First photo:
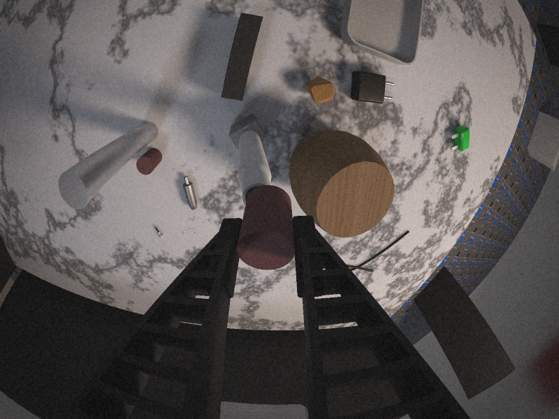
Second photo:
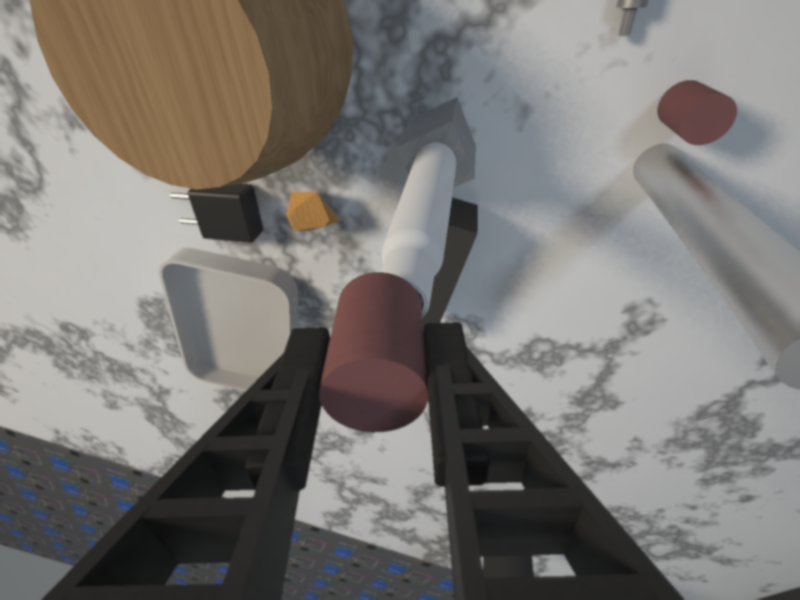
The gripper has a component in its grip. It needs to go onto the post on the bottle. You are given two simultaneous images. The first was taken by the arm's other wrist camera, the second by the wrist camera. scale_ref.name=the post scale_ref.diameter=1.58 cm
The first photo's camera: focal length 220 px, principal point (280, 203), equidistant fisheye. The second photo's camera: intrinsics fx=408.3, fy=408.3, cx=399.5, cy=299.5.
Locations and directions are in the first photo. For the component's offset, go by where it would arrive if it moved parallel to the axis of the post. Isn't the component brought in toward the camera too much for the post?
No

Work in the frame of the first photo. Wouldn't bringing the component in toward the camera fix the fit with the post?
Yes

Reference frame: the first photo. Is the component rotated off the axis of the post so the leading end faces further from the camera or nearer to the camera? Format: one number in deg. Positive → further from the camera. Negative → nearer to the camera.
-2

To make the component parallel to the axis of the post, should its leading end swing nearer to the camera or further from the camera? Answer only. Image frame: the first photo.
further

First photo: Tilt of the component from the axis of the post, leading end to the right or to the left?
right

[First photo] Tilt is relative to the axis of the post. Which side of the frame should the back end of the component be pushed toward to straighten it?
Right
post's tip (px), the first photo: (258, 197)
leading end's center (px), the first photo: (268, 204)
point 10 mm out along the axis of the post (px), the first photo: (259, 208)
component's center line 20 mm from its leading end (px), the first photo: (267, 231)
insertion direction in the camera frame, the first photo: [-0.16, -0.52, 0.84]
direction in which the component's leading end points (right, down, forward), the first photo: [0.00, -0.57, 0.82]
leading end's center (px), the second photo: (379, 306)
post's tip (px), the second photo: (400, 302)
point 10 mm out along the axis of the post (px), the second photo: (394, 326)
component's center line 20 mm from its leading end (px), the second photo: (376, 359)
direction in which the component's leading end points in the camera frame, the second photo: [0.00, -0.57, 0.82]
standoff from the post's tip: 5 mm
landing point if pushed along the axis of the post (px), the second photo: (383, 296)
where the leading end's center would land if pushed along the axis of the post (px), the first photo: (267, 199)

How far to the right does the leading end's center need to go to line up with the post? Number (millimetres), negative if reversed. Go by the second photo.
5

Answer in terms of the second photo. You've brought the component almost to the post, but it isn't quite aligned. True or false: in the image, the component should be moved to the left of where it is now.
False
